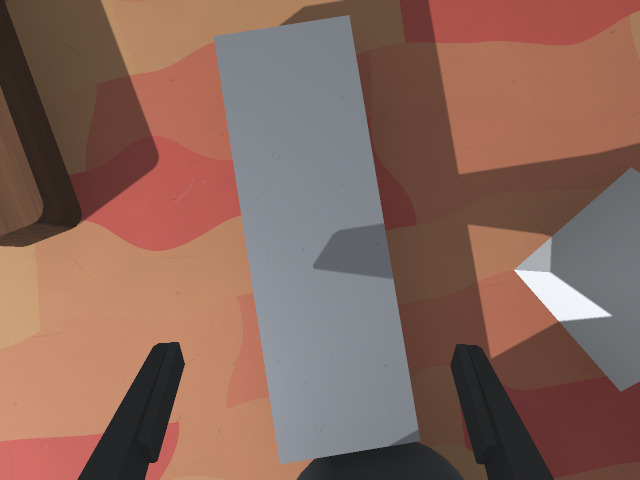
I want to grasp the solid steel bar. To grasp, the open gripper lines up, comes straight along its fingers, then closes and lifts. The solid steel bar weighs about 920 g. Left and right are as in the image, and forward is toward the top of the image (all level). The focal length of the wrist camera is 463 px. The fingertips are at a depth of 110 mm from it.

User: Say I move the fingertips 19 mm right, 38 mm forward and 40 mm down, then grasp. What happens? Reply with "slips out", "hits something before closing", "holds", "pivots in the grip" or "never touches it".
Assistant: hits something before closing

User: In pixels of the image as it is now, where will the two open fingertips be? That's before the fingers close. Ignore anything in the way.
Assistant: (279, 211) and (474, 212)

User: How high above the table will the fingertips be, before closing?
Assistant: 10 mm
